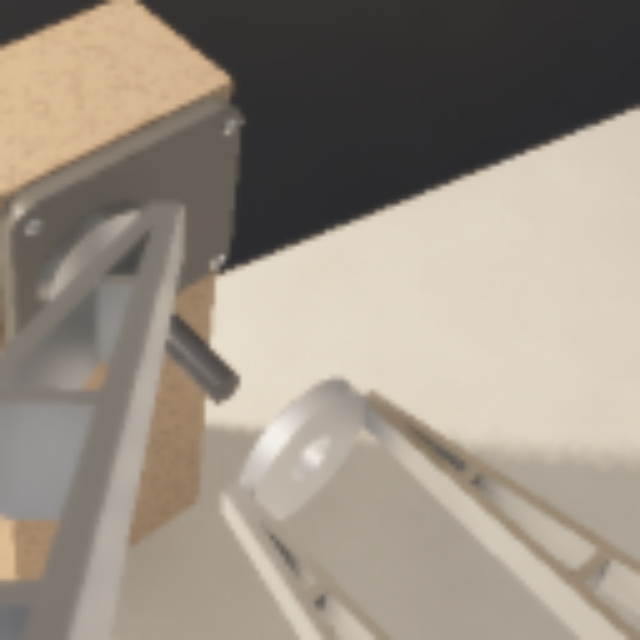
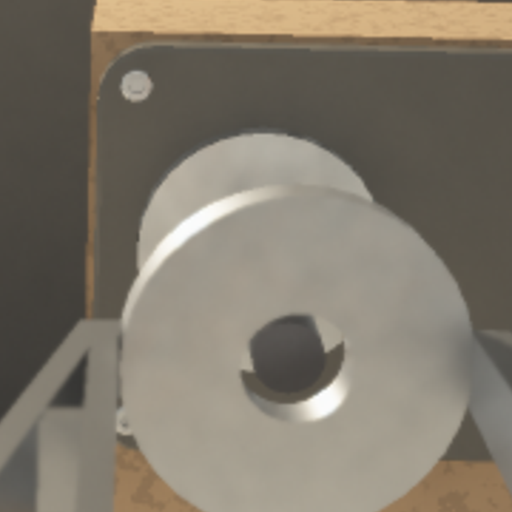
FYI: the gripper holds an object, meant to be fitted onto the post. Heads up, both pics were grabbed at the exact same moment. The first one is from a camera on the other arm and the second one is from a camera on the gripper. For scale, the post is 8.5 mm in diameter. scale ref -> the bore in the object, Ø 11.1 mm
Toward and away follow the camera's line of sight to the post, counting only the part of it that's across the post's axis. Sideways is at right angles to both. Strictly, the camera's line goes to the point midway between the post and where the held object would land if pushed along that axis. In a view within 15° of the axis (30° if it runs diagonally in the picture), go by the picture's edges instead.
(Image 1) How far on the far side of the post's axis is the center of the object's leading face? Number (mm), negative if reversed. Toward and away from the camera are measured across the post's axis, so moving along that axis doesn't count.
-9.0
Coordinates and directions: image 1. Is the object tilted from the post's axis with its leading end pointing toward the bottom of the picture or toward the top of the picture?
Down
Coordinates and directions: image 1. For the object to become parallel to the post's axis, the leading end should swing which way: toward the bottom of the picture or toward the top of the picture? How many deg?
Up, 3.2 degrees
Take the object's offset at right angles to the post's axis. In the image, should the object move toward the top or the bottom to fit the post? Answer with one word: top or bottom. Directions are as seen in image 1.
bottom
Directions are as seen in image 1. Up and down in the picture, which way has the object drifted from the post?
Up
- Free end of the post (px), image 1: (226, 389)
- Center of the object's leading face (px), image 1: (294, 443)
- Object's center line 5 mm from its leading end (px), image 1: (311, 458)
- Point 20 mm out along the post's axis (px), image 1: (285, 448)
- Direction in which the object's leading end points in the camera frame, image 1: [-0.69, -0.51, 0.52]
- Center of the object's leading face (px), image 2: (289, 351)
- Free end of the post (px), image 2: (288, 358)
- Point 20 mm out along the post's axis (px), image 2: (305, 420)
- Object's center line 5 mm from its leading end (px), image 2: (297, 368)
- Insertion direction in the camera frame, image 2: [0.04, -0.24, 0.97]
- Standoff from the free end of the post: 24.6 mm
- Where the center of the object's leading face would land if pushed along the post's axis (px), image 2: (270, 283)
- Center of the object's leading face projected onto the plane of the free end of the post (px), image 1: (220, 369)
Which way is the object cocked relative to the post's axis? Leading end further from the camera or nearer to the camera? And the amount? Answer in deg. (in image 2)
Nearer, 1.2 degrees
